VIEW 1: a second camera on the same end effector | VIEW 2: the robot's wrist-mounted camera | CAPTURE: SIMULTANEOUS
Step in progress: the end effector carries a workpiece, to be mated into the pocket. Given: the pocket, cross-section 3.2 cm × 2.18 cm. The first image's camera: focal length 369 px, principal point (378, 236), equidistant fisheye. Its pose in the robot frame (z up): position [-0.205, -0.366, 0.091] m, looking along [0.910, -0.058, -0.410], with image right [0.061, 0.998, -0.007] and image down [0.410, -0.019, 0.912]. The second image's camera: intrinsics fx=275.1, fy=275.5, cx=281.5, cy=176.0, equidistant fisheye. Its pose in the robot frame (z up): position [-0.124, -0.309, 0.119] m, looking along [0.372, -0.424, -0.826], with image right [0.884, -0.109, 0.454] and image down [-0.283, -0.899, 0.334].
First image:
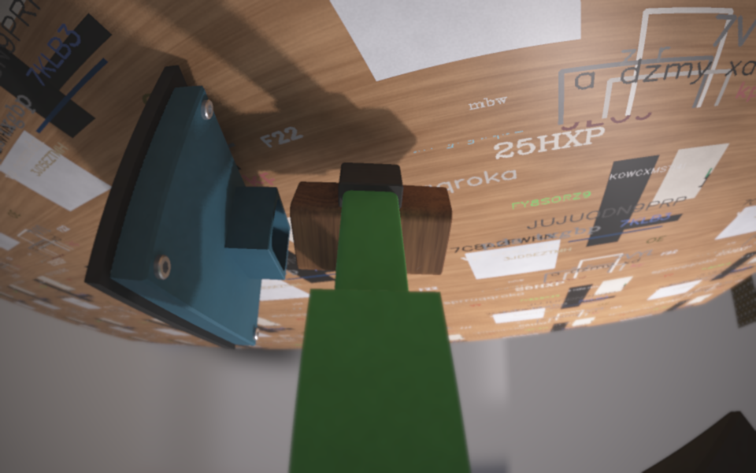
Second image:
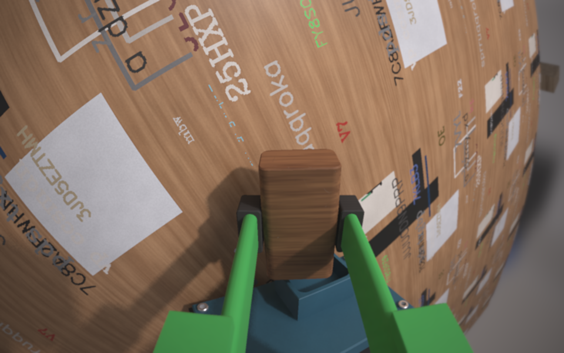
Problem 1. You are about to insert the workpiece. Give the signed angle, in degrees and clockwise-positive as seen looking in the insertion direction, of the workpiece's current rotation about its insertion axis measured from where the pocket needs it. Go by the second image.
+27°
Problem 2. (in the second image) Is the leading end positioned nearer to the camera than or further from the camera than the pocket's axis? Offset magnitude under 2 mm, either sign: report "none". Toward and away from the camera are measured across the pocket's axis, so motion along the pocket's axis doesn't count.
nearer
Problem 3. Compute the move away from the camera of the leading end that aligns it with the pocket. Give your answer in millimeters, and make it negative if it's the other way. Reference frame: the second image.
6
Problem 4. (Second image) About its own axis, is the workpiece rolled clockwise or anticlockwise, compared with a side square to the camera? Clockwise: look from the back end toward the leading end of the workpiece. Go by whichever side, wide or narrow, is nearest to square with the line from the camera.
anticlockwise
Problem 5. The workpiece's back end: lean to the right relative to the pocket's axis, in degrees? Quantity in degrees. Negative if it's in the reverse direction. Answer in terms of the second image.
-1
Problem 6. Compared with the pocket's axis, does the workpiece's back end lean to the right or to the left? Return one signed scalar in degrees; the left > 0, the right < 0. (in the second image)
1
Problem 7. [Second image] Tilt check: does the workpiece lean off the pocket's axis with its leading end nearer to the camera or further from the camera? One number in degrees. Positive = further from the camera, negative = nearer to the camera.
3
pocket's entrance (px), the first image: (281, 236)
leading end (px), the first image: (298, 225)
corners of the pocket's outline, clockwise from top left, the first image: (277, 194), (289, 229), (284, 273), (270, 246)
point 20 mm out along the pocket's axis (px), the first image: (328, 238)
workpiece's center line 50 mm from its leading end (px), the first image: (427, 231)
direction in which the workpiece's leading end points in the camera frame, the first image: [-1.00, -0.04, 0.01]
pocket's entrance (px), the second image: (316, 271)
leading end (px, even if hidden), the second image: (299, 265)
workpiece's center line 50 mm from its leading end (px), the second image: (299, 172)
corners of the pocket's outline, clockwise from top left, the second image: (280, 268), (329, 251), (352, 273), (300, 294)
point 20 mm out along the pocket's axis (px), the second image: (319, 241)
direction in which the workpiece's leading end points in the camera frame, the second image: [0.03, 0.90, 0.42]
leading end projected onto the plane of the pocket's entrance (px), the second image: (298, 278)
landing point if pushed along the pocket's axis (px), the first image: (276, 225)
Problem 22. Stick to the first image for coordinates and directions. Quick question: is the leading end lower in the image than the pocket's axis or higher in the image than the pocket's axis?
higher
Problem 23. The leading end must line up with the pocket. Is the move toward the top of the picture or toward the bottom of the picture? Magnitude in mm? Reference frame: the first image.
down, 5 mm
